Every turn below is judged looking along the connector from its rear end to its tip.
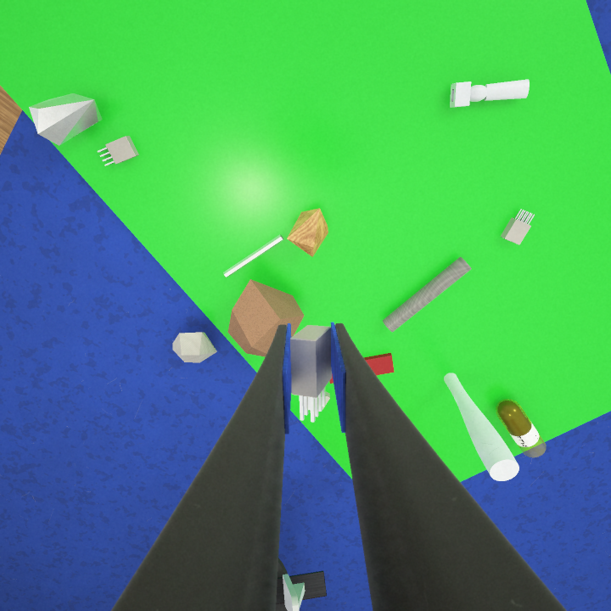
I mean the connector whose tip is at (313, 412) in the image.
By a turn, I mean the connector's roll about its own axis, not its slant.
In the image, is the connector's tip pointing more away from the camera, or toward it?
Away
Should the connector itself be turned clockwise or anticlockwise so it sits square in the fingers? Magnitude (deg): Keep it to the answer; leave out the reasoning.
Anticlockwise, 21 degrees
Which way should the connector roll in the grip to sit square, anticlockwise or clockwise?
Anticlockwise
